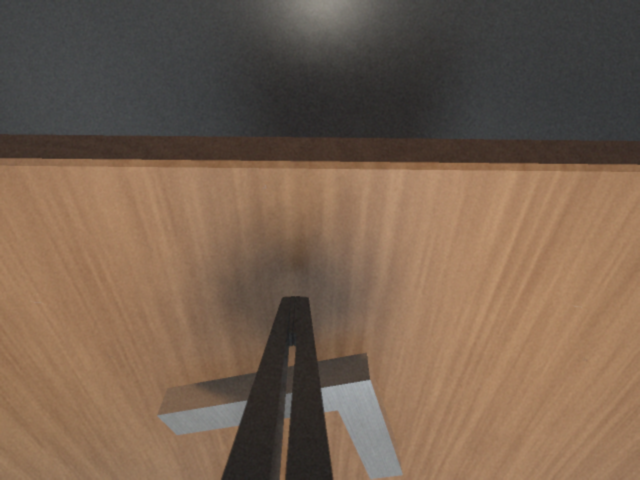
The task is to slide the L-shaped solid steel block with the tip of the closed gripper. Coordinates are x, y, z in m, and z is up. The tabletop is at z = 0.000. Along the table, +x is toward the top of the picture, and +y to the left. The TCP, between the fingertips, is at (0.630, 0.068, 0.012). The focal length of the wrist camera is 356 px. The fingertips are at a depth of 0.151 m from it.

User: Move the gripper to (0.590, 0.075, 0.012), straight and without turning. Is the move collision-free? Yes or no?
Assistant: Yes

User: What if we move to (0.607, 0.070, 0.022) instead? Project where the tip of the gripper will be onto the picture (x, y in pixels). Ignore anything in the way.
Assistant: (293, 355)

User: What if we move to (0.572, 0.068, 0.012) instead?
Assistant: (300, 381)

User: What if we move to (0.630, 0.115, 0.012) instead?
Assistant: (185, 302)

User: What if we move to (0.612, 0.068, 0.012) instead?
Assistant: (297, 329)

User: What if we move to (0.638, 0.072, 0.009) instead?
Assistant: (287, 282)
